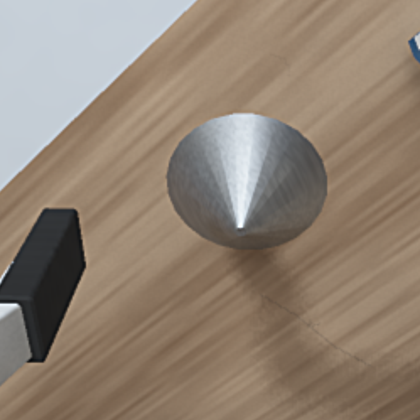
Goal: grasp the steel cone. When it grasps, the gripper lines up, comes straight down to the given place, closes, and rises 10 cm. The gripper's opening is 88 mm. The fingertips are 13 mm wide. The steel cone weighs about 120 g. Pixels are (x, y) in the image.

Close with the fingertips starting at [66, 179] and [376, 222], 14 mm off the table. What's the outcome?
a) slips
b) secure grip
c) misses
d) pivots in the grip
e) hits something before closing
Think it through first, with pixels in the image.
Way in: clear.
The fingers overlap it by 10 mm from their tips.
They meet a corner or a slope.
That's too steep for friction to hold.
Answer: a
